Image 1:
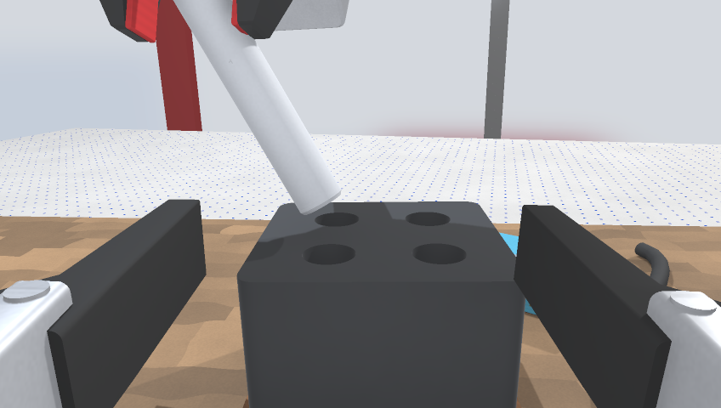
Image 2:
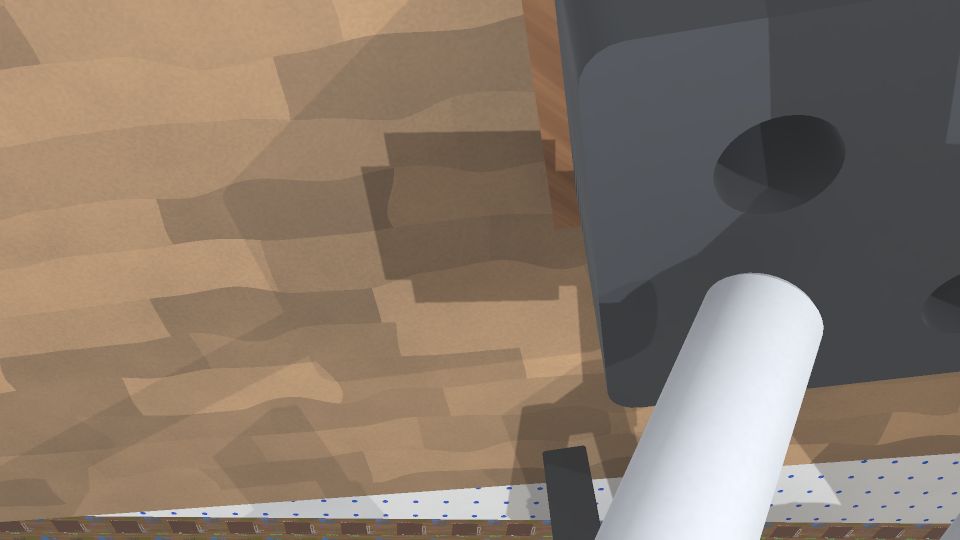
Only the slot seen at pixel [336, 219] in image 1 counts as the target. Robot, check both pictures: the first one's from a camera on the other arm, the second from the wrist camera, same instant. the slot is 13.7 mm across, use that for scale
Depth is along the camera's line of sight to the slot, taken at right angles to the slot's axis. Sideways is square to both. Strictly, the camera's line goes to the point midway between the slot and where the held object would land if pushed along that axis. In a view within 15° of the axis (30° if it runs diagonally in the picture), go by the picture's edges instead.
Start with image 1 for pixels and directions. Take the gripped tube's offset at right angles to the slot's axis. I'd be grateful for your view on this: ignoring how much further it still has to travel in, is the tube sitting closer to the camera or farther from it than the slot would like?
closer

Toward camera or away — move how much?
13.0 mm away from the camera.

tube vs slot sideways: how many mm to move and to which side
4.0 mm, right

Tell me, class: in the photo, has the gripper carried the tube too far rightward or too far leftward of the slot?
It has carried it too far leftward.

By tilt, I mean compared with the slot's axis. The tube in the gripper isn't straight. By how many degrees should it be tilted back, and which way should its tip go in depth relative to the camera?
9°, tip away from the camera

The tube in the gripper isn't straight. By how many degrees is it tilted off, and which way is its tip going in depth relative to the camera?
9°, tip toward the camera

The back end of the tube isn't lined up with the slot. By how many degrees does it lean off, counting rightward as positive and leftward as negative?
-28°

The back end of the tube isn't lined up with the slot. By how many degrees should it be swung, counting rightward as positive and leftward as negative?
+28°

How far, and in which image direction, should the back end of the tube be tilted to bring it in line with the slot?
28° to the right
